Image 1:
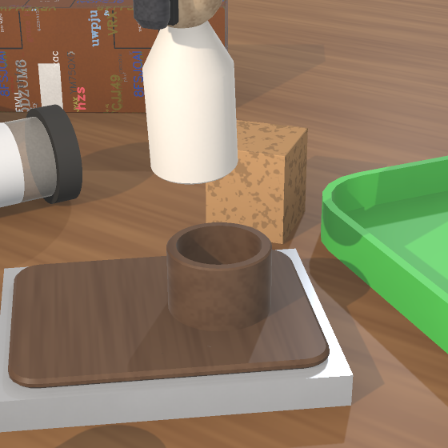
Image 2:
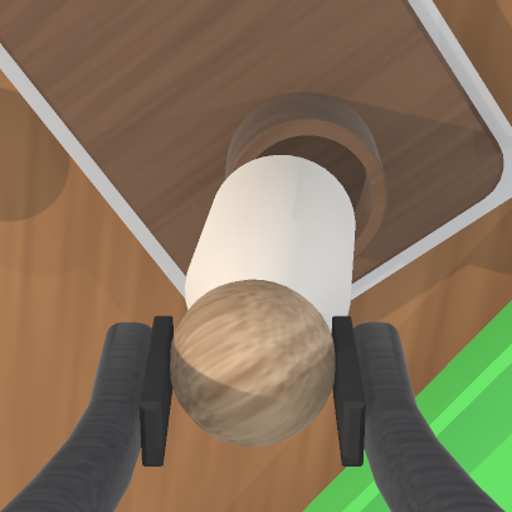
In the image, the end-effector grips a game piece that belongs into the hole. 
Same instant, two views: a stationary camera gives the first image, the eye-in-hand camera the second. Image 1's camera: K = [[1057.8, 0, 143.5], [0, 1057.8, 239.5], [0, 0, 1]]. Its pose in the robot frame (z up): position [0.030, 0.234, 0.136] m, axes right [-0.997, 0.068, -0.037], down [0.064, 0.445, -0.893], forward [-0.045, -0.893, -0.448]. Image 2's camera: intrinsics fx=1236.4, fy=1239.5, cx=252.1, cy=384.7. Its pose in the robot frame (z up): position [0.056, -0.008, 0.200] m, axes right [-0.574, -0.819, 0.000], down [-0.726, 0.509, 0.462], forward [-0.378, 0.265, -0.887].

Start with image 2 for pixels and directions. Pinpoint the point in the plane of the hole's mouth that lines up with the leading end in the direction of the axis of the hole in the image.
(279, 175)
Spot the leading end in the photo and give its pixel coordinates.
(282, 224)
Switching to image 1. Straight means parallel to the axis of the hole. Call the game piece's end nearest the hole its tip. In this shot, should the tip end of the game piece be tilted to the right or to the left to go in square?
It should be tilted to the left.
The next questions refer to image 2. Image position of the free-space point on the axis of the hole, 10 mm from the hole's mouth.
(308, 224)
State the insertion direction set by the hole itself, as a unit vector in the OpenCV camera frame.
[0.00, -0.46, 0.89]
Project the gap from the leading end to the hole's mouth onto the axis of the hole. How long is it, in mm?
20.5 mm
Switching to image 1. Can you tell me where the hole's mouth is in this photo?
(219, 244)
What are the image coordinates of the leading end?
(194, 164)
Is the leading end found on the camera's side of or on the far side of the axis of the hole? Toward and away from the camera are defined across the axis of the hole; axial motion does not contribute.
Camera's side
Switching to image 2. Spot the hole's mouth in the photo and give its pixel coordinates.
(306, 200)
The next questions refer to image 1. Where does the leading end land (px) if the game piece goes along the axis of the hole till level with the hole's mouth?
(195, 248)
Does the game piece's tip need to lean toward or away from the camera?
It needs to lean toward the camera.
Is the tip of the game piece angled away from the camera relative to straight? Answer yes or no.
yes
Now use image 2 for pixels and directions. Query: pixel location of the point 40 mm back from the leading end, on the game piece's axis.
(252, 362)
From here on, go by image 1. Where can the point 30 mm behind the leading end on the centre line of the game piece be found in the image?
(186, 33)
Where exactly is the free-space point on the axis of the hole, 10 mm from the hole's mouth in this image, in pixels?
(218, 204)
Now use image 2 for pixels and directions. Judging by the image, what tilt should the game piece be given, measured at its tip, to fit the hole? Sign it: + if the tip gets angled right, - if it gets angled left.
-6°
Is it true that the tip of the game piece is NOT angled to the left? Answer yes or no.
yes
